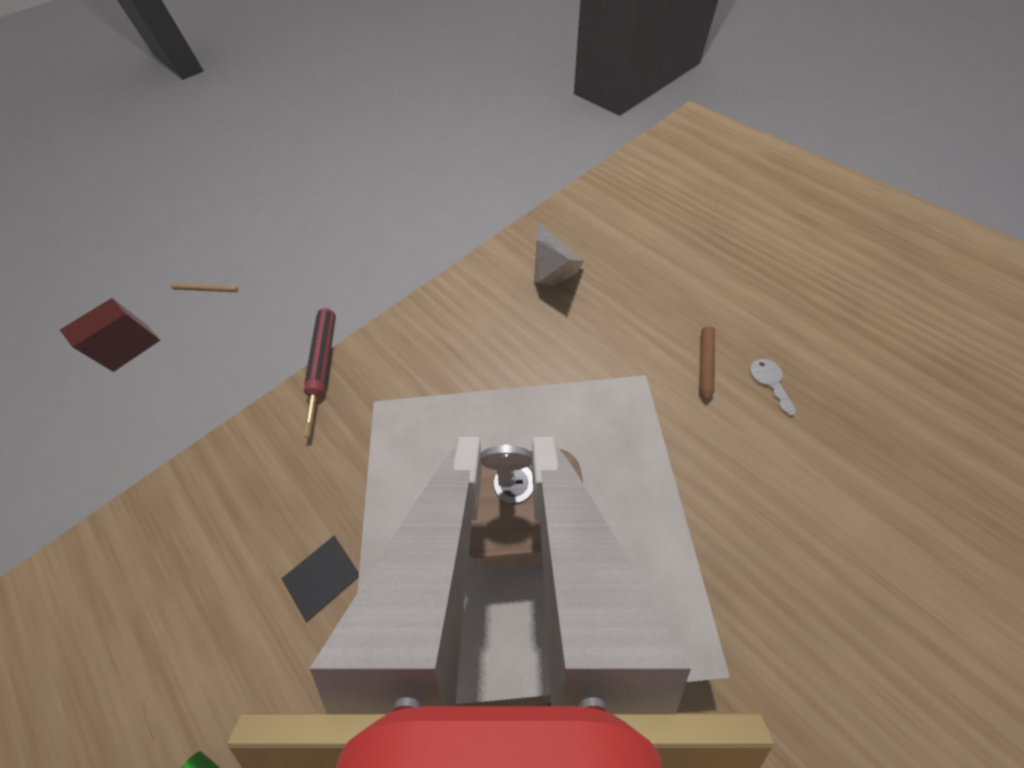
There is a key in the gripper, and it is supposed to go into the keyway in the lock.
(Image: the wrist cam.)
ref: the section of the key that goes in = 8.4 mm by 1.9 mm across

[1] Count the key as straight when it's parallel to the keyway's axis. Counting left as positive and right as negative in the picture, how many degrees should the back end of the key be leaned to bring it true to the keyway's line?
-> 3°
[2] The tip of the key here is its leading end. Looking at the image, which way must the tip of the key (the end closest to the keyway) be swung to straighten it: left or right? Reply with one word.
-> right
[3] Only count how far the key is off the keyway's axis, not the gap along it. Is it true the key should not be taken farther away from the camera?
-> No
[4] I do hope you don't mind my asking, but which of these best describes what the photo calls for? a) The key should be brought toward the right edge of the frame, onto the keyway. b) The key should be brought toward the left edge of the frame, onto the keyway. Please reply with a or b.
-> a
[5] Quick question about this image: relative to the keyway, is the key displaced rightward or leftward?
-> It's displaced leftward.
